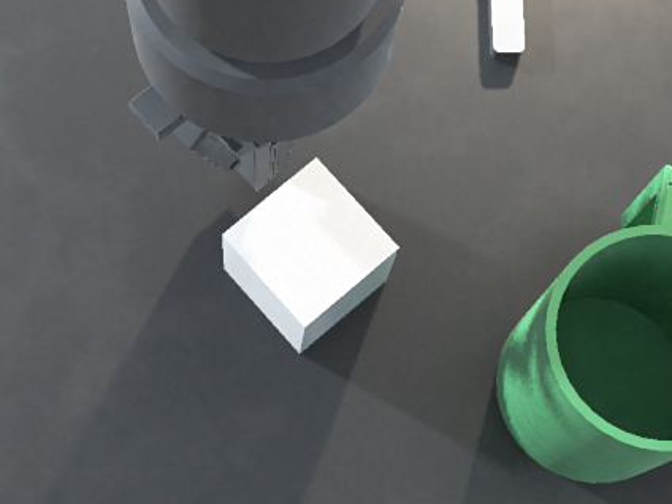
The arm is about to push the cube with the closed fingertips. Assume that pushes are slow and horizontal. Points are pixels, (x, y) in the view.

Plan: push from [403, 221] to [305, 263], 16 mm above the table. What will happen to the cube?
It slides along with almost no turn.
